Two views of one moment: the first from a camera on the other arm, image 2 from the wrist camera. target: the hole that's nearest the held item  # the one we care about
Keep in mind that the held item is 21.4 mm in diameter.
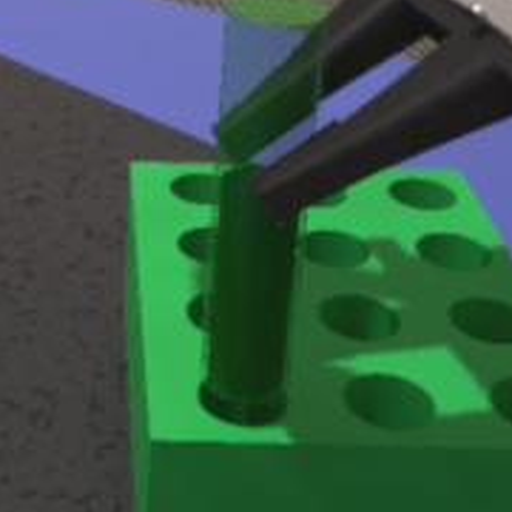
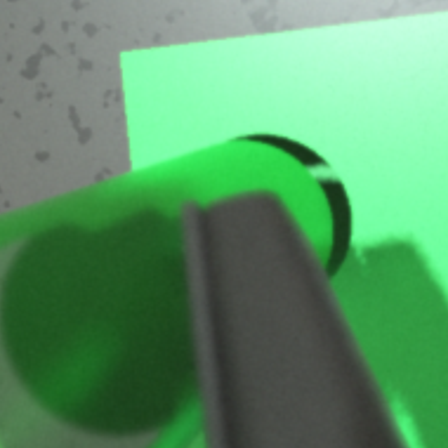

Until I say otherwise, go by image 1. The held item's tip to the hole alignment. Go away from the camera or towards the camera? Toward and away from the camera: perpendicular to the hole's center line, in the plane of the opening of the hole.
Away
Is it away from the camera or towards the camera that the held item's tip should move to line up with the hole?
Away
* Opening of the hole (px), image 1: (242,397)
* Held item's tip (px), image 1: (244,378)
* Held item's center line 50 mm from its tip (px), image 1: (260,193)
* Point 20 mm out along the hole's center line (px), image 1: (248,327)
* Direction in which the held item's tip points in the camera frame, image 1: [-0.02, 0.94, 0.35]
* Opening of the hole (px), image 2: (261,220)
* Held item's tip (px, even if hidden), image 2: (243,227)
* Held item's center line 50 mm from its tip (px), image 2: (115,316)
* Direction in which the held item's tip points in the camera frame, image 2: [0.40, -0.09, 0.91]
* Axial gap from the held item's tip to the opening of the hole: 6.2 mm
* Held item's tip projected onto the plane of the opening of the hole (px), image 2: (253,220)
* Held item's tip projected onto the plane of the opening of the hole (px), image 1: (242,400)
